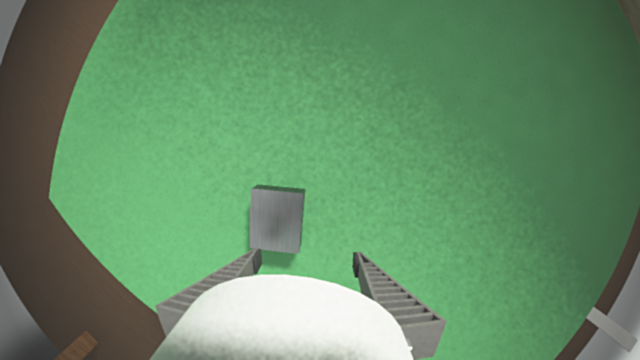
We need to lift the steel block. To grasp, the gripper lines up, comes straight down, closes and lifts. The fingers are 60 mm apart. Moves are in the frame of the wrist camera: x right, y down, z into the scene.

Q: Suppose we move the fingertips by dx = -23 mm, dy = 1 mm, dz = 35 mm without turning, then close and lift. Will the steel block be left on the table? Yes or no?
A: No

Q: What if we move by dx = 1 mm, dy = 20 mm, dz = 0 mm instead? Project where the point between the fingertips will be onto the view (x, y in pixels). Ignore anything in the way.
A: (308, 286)

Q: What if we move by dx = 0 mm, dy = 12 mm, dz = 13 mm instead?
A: (307, 268)

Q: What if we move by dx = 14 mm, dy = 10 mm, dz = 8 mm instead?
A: (327, 268)
